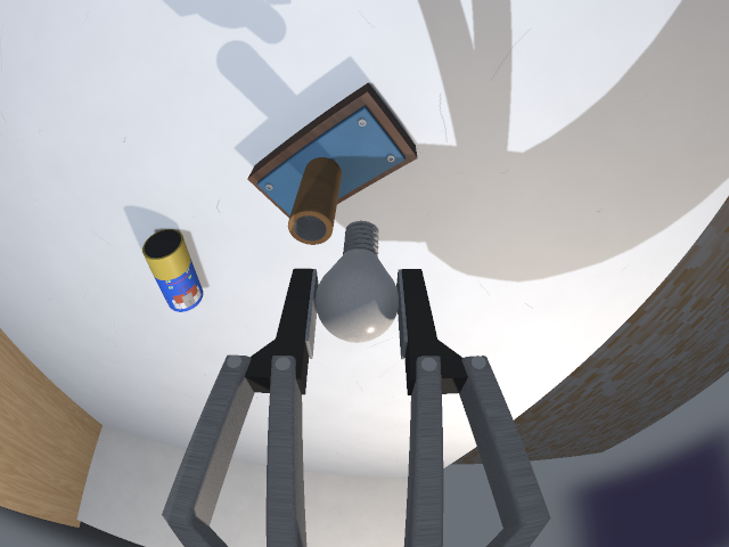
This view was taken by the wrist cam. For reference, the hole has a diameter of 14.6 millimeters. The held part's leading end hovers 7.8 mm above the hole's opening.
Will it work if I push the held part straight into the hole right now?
Not yet. Tilt the held part's back end 13 degrees to the near side, pivoting on its leading end. Move the held part 21.9 mm left and 10.1 mm to the far side. Then guide it straight in.

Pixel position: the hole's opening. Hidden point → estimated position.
[310, 228]

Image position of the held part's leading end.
[362, 230]

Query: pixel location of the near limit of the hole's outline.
[311, 215]

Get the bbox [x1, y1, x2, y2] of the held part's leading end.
[345, 220, 378, 240]

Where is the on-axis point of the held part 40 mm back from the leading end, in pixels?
[355, 322]

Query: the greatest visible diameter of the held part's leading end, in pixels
33 px

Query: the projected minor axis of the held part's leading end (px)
20 px

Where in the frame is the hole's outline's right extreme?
[326, 231]

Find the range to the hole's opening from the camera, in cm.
16.1 cm

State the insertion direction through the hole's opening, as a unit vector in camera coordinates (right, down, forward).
[0.04, -0.73, 0.68]

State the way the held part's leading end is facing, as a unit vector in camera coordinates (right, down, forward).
[0.05, -0.86, 0.50]

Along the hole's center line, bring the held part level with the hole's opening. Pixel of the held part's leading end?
[363, 218]
